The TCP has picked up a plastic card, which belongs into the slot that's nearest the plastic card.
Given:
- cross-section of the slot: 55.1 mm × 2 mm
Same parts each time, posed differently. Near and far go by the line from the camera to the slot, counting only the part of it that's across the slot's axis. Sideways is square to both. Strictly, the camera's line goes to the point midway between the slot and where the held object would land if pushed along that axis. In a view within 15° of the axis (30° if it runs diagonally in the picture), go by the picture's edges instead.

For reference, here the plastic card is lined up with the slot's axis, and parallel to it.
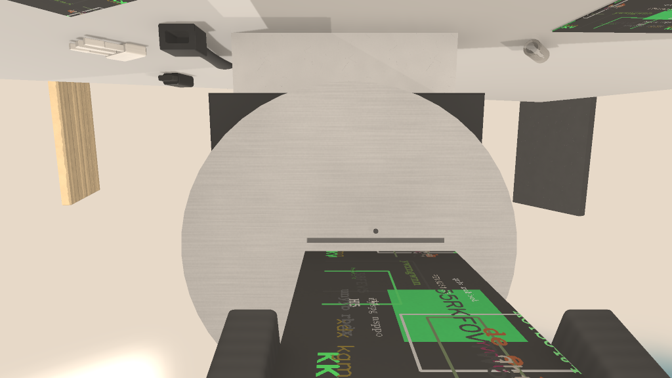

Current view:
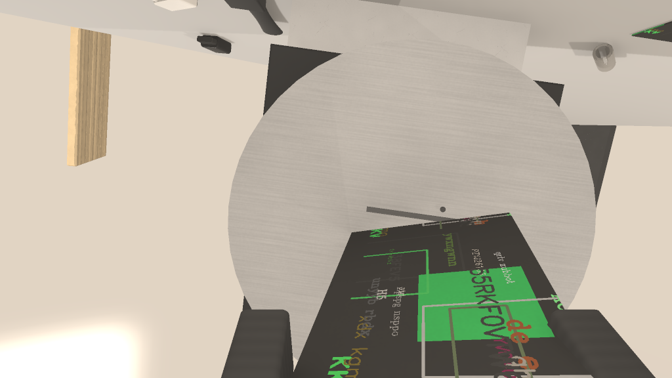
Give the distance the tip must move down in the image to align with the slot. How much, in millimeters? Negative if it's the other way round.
0
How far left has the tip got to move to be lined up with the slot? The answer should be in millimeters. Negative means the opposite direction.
-7
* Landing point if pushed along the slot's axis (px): [421, 219]
